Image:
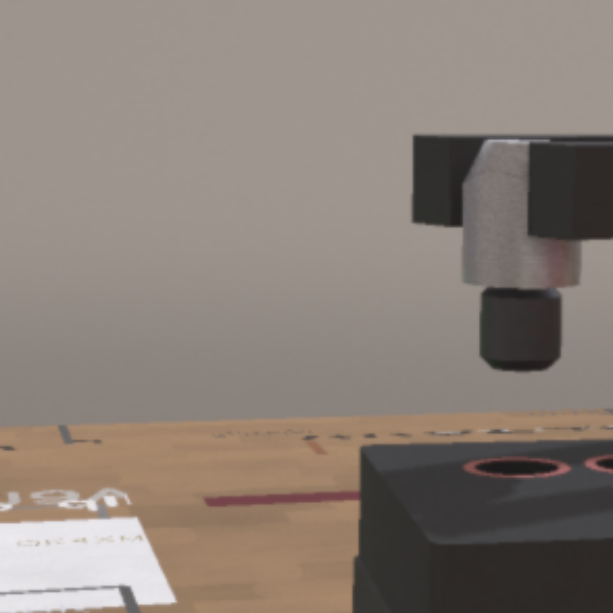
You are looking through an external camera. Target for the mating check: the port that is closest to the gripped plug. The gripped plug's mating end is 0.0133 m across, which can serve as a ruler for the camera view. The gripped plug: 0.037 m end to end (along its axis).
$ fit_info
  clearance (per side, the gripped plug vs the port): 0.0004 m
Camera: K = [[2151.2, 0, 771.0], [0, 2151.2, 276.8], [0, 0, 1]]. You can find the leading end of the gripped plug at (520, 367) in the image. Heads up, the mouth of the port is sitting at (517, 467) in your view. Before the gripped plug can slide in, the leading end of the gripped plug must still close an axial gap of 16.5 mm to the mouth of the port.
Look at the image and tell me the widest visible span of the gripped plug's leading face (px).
57 px
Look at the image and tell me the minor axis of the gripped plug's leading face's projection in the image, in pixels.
8 px
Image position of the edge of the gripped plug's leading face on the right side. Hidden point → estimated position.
(548, 368)
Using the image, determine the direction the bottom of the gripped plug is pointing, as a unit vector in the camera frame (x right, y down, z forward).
[-0.03, 1.00, 0.09]
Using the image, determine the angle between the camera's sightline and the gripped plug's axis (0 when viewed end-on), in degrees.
82°
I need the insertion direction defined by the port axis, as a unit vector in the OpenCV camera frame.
[-0.03, 1.00, 0.09]
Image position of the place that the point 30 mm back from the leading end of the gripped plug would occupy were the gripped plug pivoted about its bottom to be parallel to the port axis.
(523, 183)
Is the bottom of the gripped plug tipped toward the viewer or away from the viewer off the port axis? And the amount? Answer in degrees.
0°
